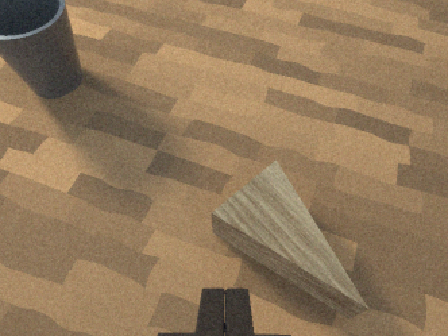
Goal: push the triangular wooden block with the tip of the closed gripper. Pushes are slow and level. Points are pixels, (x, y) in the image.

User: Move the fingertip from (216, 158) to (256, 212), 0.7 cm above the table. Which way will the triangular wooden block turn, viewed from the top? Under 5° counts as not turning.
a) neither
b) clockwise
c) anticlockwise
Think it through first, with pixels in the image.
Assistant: In the image, it goes mostly down.
The center of mass is at (277, 231). Projected to the push's height, it's at (275, 237).
The push's line passes through the center of mass.
Pushing down, through the center of mass, slides it with almost no turn.
Answer: a
